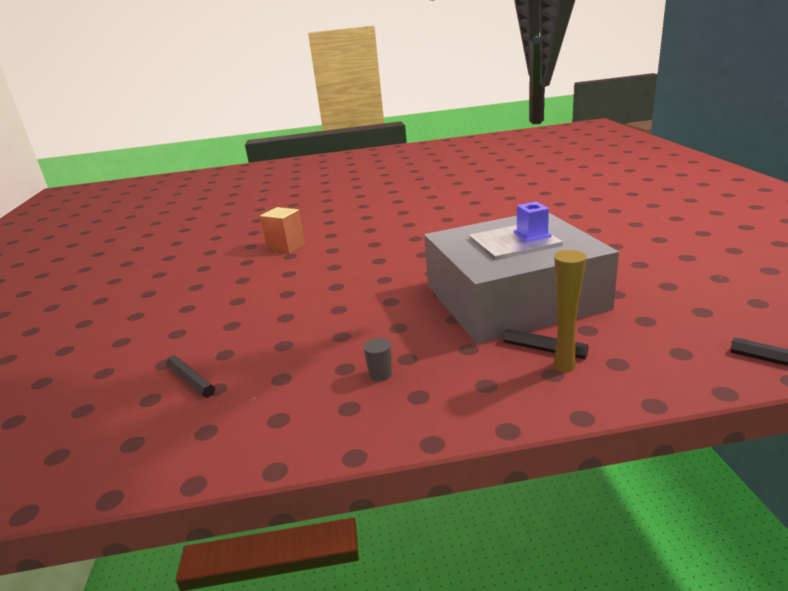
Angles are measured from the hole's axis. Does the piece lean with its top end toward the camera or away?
toward
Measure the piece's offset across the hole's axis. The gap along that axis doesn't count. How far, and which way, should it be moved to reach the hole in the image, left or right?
1.7 mm left
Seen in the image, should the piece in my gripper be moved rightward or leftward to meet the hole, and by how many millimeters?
Leftward, 1.7 mm
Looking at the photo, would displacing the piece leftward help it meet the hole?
Yes
